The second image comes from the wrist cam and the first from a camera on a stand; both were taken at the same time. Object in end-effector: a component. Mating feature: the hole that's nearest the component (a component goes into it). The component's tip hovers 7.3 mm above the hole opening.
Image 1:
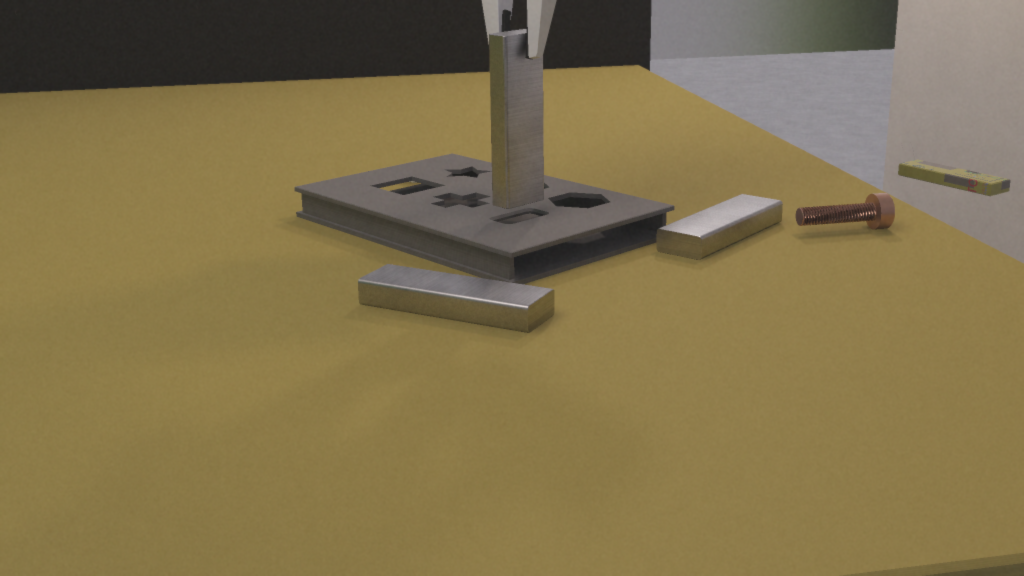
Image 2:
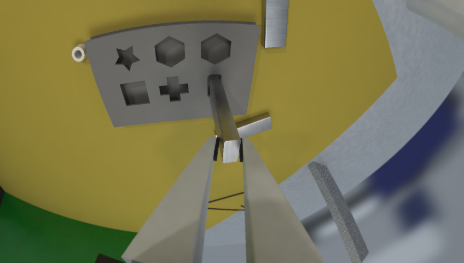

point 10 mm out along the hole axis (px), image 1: (519, 196)
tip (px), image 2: (215, 90)
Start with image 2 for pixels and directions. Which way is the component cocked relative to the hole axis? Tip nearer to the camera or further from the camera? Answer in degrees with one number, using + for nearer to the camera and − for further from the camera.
0
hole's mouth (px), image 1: (519, 215)
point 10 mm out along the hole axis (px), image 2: (215, 91)
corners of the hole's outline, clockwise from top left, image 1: (489, 218), (529, 208), (548, 213), (508, 223)
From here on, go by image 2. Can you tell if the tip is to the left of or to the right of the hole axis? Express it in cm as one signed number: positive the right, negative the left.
-0.02
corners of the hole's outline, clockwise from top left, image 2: (208, 75), (221, 75), (220, 96), (208, 97)
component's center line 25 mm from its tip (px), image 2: (218, 104)
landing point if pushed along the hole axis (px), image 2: (214, 86)
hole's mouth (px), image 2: (214, 86)
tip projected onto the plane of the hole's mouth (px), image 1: (518, 216)
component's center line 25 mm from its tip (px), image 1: (517, 153)
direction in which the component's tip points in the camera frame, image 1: [0.02, 0.95, 0.32]
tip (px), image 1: (518, 202)
